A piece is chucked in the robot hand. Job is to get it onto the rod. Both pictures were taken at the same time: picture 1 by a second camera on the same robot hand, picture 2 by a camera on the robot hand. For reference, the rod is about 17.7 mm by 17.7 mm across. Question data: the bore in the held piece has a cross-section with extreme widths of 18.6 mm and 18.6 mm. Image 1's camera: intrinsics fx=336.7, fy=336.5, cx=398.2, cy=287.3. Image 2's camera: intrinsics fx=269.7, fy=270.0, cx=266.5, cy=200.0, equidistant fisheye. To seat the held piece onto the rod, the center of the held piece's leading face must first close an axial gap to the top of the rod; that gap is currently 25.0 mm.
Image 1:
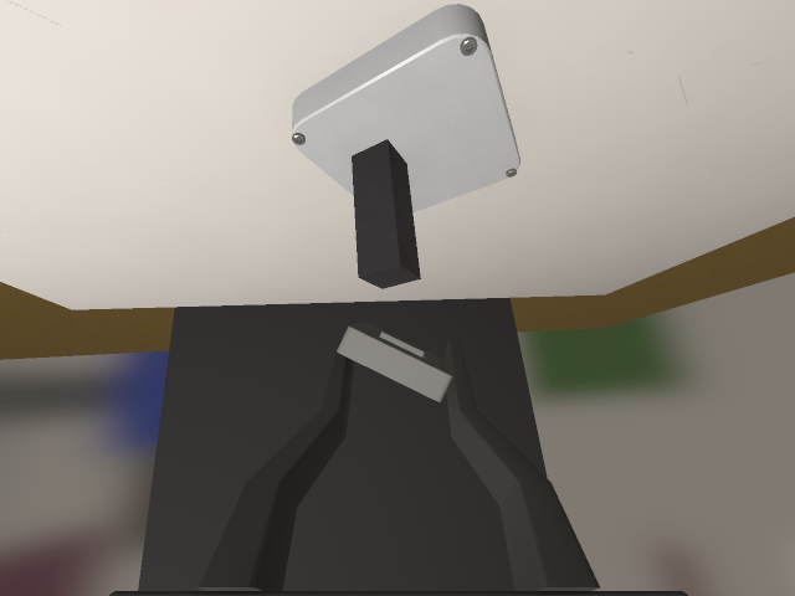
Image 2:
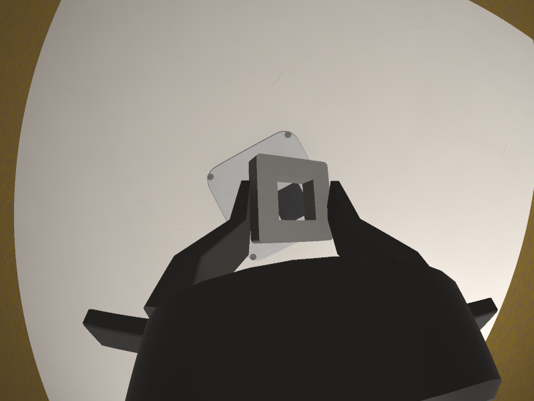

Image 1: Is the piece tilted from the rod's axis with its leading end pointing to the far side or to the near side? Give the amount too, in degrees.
17° to the near side
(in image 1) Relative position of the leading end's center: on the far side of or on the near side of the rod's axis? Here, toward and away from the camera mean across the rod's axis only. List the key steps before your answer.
Leading end at (402, 344), rod at (390, 278)
Gap along the axis ≈ 25.0 mm
Pushed straight on, it lands at (396, 281)
Its miss has a component of 3.4 px to the far side
Scale that way ≈ 0.89 px/mm
Offset = 3.4 / 0.89 = 3.8 mm
Final answer: Far side
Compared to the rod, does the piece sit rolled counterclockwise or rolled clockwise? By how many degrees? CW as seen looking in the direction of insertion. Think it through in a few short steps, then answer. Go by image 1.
Across its leading end, its midline runs from (357, 322) to (447, 366)
Matched to the rod, that would run from (365, 324) to (444, 367)
So it's rolled about 28° clockwise
Final answer: 28° clockwise
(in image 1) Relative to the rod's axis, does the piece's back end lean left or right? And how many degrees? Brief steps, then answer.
Leading end at (402, 344)
10 mm back along its center line: (390, 369)
If it were straight, that would be at (404, 372)
The difference has a component of 14.0 px left
At about 2.75 px/mm, that's 14.0 / 2.75 = 5.1 mm
Its back end leans asin(5.1 / 10) = 31° that way, so its leading end points right
Final answer: 31° left
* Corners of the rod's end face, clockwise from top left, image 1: (358, 277), (400, 265), (420, 279), (382, 289)
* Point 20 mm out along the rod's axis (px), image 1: (395, 329)
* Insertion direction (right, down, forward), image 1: [-0.09, -0.94, 0.32]
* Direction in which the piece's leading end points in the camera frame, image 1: [0.43, -0.90, 0.04]
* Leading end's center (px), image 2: (286, 202)
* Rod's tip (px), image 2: (291, 204)
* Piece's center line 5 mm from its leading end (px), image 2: (292, 200)
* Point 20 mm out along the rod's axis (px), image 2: (291, 208)
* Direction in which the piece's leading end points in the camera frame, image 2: [-0.43, 0.18, 0.89]
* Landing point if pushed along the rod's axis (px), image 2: (287, 197)
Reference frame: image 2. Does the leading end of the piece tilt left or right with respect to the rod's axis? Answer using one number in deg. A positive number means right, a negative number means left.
-30
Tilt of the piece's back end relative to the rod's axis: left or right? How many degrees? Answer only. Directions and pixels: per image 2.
30° right
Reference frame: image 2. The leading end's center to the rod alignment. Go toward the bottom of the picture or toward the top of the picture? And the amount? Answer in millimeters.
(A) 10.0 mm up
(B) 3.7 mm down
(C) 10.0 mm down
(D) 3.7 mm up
B
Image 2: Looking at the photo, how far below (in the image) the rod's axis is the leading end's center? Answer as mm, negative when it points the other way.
-3.7
